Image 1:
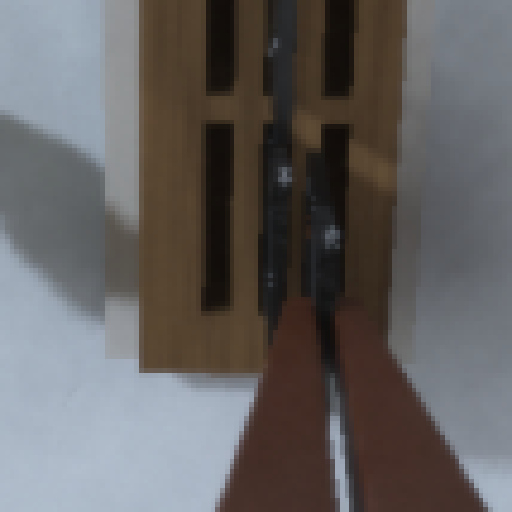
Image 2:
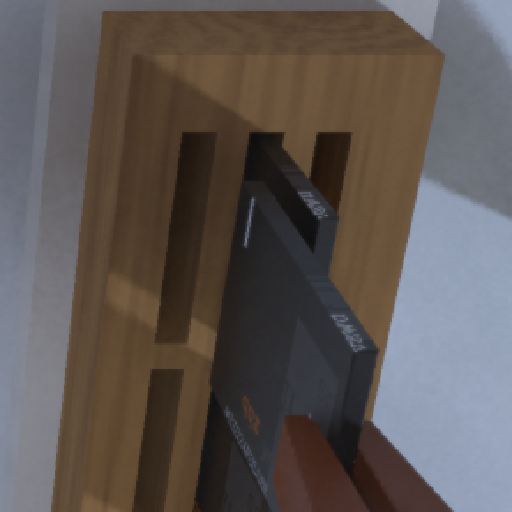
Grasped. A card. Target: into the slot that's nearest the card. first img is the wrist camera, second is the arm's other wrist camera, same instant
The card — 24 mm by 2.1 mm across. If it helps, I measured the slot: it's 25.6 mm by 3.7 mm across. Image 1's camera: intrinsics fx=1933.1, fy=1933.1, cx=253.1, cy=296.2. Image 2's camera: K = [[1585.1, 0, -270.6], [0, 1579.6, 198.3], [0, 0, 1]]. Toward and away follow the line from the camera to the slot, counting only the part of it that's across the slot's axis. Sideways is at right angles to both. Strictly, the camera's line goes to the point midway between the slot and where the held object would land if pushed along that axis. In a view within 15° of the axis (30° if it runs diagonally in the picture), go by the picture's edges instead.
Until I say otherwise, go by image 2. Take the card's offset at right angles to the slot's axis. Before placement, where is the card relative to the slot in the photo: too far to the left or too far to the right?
It's too far to the right.
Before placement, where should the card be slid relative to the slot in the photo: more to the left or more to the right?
It should be slid more to the left.
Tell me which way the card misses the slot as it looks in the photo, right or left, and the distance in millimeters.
Right, 2.1 millimeters
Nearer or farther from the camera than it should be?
farther
